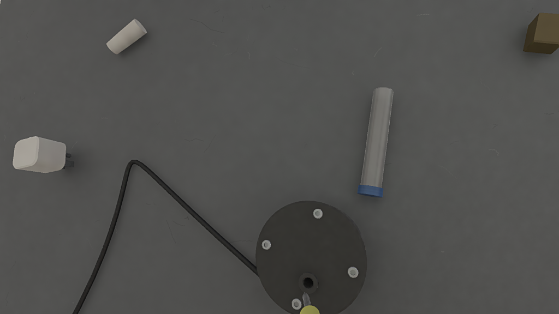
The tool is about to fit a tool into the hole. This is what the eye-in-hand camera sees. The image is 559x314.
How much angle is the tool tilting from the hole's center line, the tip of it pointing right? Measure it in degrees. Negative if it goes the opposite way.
-16.3
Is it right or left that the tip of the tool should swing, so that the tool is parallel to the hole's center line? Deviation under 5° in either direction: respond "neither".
right
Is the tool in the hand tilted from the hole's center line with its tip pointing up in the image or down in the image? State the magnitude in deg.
10.9° up
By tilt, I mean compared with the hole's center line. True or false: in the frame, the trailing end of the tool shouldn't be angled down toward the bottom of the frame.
True
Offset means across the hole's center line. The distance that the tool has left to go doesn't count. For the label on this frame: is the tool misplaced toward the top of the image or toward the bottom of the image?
Bottom
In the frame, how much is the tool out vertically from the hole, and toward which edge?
2.6 mm, toward the bottom edge
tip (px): (304, 292)
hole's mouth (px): (307, 283)
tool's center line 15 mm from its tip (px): (307, 305)
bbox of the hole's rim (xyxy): [302, 277, 313, 288]
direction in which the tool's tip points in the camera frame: [-0.01, 0.02, 1.00]
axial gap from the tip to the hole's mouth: 11.1 mm
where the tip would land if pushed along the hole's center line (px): (308, 287)
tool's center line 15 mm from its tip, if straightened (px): (299, 299)
